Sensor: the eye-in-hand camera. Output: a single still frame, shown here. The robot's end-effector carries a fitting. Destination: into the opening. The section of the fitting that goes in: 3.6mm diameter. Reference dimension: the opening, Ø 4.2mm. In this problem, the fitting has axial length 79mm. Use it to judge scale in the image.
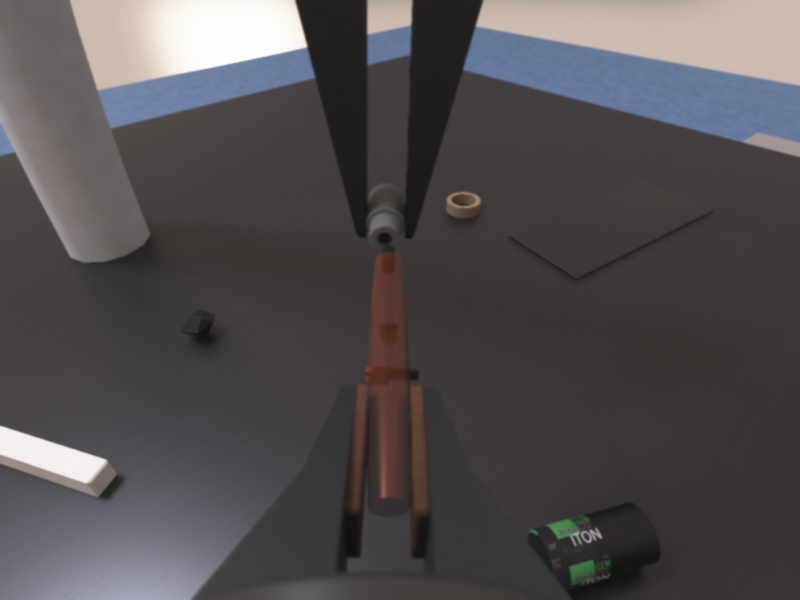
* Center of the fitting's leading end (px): (388, 249)
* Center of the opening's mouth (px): (384, 238)
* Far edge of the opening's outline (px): (384, 244)
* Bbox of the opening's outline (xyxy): [378, 233, 391, 244]
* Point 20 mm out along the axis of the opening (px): (382, 279)
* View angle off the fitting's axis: 35°
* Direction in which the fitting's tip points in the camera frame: [-0.02, -0.66, 0.75]
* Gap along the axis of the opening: 3.9 mm
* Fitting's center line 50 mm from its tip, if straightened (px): (383, 379)
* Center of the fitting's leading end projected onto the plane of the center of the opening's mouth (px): (388, 242)
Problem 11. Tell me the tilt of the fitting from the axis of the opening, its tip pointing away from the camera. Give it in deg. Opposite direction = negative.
0
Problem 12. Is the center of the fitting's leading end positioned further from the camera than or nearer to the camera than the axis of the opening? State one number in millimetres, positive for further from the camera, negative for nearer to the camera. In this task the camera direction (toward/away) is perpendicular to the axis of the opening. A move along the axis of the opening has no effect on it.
1.2
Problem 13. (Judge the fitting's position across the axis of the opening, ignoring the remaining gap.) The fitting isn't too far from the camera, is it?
Yes, it is.
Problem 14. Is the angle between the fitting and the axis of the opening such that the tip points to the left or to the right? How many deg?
Left, 1°
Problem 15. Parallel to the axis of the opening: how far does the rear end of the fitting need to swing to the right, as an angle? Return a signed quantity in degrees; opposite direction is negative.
-1
